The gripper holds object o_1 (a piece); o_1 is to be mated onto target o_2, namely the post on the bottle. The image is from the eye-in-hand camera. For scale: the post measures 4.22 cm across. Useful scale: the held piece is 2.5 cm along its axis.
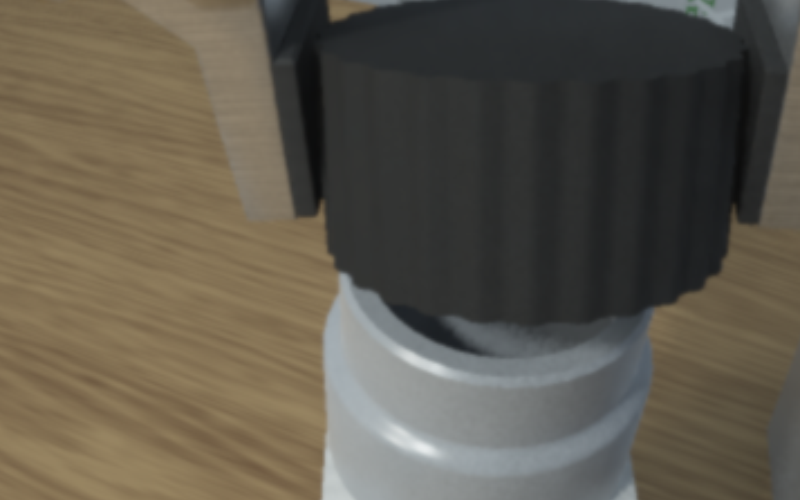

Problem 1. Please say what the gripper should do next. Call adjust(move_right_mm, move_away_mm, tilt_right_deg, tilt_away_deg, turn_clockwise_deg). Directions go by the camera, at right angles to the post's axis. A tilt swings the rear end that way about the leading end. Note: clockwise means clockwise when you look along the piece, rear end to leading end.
adjust(-2.9, 4.6, 7, -18, 0)
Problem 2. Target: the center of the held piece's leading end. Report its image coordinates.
(527, 232)
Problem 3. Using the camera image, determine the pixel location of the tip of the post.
(500, 260)
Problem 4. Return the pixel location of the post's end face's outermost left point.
(348, 240)
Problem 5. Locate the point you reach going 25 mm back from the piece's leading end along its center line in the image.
(531, 31)
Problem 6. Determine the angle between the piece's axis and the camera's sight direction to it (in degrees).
67 degrees
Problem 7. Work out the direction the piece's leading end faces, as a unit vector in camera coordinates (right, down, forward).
[-0.02, 0.83, 0.56]
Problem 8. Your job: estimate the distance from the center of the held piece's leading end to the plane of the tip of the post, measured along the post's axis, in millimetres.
9 mm
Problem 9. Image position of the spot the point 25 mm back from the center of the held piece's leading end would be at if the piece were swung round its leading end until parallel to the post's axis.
(555, 59)
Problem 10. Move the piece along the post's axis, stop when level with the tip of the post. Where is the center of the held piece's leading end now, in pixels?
(519, 287)
